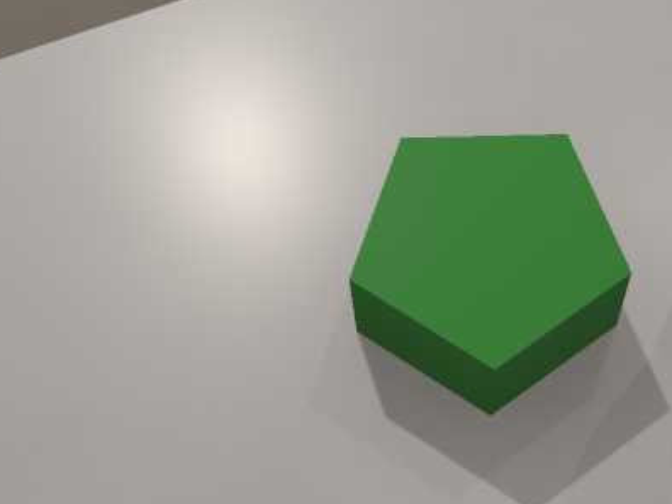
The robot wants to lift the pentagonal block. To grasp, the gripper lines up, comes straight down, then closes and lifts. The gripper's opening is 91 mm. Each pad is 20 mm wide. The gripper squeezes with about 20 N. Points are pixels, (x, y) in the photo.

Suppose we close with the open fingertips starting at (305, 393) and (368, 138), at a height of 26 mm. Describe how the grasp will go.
A finger catches its edge, and pushes it aside.
